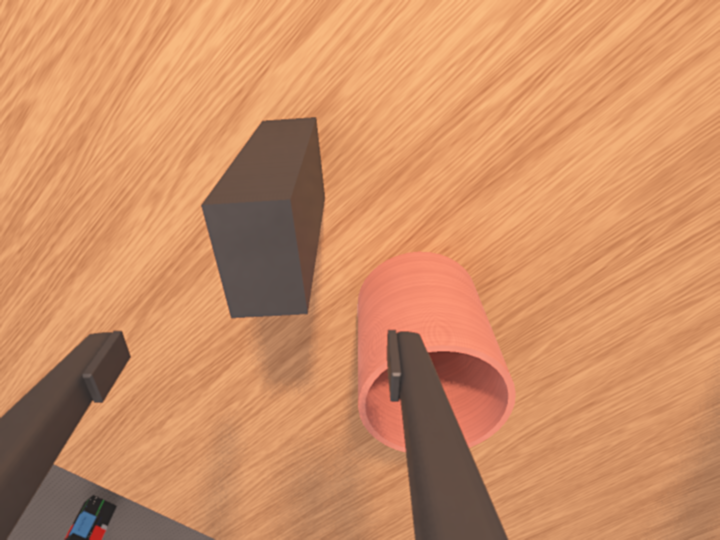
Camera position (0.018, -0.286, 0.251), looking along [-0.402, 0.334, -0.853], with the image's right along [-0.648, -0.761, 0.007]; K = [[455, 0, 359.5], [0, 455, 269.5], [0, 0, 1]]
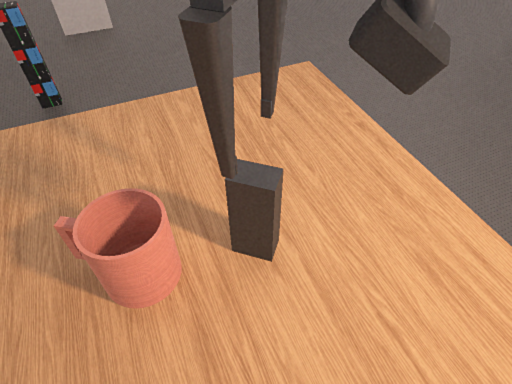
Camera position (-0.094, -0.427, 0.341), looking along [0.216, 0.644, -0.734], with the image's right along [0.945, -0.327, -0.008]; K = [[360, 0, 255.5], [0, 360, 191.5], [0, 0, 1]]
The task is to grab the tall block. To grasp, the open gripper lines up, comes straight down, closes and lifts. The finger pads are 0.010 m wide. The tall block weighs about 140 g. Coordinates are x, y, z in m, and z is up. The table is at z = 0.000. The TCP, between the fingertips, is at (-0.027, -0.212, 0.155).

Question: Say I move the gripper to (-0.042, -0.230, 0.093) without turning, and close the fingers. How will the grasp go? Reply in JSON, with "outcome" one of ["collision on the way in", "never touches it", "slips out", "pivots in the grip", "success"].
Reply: {"outcome": "collision on the way in"}
